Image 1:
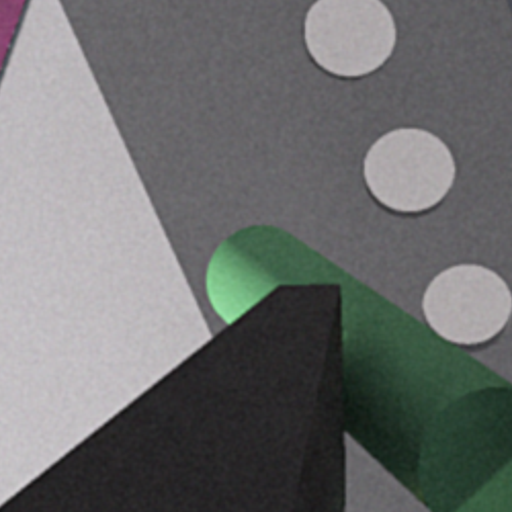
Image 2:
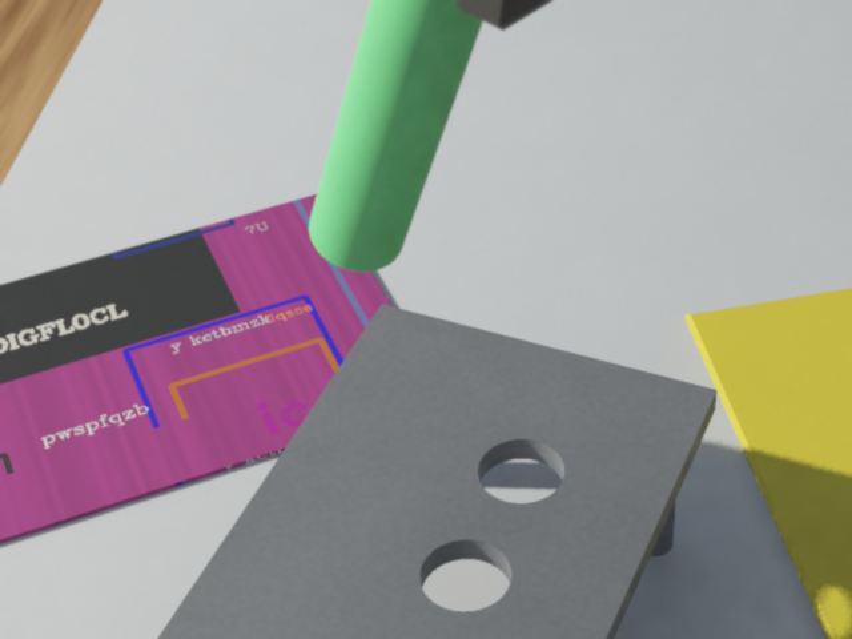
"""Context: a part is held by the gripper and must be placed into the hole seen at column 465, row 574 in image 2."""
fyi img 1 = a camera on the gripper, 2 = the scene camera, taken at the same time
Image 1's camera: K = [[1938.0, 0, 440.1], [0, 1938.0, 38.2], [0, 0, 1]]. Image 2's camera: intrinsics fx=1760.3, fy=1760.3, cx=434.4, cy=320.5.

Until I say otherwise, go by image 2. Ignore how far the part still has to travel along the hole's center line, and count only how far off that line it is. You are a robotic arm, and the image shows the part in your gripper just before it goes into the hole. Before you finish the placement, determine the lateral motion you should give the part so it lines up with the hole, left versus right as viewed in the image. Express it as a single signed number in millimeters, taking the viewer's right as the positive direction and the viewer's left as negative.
+9 mm
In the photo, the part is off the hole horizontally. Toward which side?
The left side
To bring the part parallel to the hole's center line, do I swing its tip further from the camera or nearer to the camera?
nearer
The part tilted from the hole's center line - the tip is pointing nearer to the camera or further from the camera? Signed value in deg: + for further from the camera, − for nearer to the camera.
14
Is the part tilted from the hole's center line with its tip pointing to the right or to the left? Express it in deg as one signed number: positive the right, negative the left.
-15
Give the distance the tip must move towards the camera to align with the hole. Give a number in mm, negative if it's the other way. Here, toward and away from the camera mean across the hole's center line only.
10
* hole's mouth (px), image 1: [408, 173]
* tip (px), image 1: [259, 277]
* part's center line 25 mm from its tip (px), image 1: [339, 341]
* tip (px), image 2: [356, 232]
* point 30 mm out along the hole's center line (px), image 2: [454, 389]
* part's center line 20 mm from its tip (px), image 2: [396, 105]
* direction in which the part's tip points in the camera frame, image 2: [-0.22, 0.55, 0.80]
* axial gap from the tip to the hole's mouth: 44 mm
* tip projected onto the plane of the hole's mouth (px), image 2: [385, 515]
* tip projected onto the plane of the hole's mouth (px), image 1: [293, 176]
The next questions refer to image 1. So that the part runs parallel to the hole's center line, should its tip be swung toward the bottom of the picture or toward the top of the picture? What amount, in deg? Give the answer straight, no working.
2° up
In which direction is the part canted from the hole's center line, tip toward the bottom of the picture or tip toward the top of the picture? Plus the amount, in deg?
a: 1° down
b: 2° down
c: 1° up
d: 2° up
b
